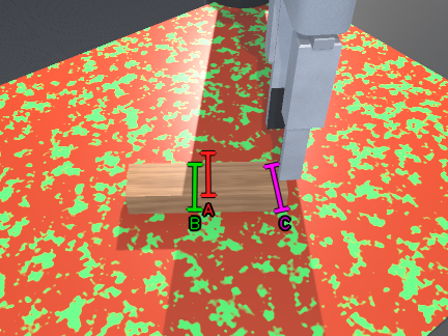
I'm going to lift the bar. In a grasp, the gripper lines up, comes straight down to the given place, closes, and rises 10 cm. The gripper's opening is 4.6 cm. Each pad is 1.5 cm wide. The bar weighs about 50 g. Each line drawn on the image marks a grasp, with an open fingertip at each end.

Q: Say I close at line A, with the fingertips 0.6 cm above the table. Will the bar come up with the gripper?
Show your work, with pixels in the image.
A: Open fingertips: (207, 153) and (208, 195)
Way in: a finger hits the bar at (217, 182).
Answer: No
